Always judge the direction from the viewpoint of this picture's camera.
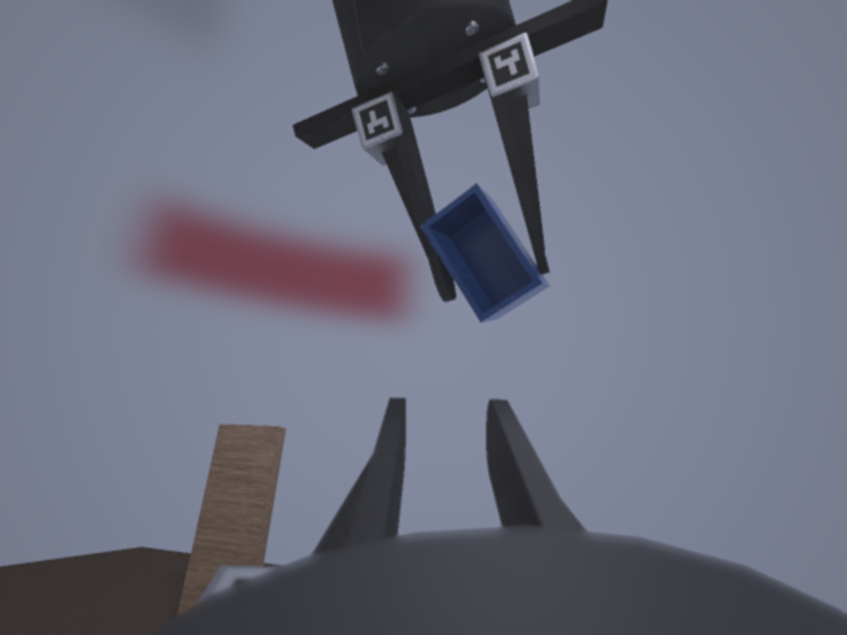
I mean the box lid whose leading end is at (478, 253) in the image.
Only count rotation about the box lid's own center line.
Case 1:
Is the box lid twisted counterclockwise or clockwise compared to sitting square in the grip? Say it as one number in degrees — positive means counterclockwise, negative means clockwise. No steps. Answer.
17
